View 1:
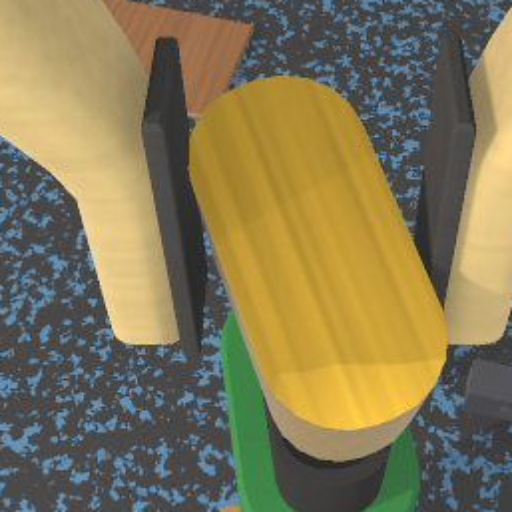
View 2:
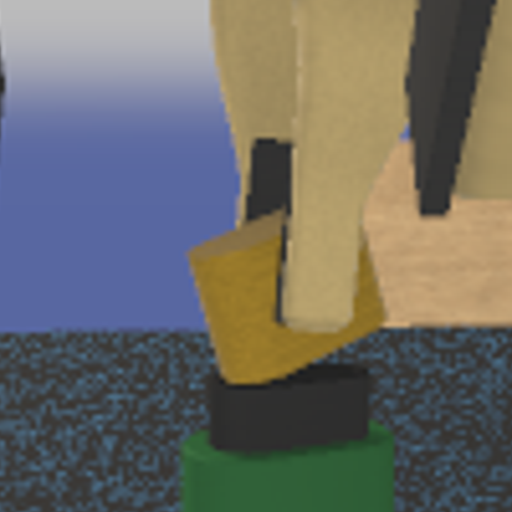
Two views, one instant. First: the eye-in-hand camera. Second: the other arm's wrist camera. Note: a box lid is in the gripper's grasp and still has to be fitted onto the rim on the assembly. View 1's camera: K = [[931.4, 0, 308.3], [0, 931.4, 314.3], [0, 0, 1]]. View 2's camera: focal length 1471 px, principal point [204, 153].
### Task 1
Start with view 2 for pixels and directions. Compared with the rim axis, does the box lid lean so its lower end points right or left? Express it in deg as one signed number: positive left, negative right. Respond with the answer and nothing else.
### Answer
-15
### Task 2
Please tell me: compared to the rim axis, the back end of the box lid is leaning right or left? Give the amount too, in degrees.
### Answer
15 degrees left
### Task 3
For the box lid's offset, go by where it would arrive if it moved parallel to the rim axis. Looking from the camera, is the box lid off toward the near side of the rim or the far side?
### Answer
Far side
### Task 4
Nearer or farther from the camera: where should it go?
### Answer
nearer
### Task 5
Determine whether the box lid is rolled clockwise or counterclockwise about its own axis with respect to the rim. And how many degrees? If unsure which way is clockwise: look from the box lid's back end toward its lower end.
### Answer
12 degrees counterclockwise
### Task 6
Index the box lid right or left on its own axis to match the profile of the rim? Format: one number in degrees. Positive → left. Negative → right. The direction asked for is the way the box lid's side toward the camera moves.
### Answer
12
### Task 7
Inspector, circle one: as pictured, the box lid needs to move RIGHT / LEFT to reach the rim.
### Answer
Left
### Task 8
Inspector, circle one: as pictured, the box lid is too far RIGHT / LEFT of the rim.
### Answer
Right
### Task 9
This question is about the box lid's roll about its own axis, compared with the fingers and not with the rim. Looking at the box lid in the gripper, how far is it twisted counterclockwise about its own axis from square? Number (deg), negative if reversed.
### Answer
21
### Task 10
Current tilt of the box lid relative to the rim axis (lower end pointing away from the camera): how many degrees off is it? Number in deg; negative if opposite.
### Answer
4
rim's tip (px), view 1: [319, 360]
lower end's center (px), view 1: [312, 313]
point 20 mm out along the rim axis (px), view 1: [326, 238]
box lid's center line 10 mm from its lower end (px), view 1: [313, 281]
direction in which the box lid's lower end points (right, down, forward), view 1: [0.00, 0.27, 0.96]
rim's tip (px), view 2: [289, 375]
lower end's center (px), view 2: [306, 347]
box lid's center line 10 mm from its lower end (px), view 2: [289, 285]
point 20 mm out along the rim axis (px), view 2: [290, 243]
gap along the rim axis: 3.9 mm
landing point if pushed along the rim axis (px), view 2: [306, 372]
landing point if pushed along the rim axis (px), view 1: [311, 333]
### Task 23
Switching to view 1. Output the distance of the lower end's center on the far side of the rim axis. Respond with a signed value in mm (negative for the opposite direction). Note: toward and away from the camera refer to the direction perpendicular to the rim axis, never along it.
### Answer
2.9
